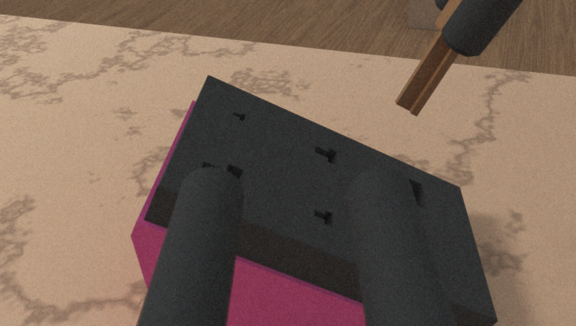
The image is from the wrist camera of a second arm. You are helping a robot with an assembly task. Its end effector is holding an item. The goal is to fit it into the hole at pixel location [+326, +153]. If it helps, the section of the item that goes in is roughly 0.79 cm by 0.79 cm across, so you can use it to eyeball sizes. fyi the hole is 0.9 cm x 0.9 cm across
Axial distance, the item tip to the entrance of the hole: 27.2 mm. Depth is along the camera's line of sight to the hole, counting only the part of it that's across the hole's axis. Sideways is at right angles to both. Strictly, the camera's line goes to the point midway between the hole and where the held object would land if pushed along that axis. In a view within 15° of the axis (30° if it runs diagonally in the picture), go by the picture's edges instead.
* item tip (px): (405, 107)
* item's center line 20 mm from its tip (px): (437, 57)
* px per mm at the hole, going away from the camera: 1.4
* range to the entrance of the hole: 19.5 cm
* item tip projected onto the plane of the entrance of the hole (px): (366, 163)

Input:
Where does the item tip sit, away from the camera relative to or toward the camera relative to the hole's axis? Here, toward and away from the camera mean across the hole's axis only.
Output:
away

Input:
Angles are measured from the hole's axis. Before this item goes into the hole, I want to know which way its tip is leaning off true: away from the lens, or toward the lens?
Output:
Toward the lens
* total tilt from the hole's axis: 9°
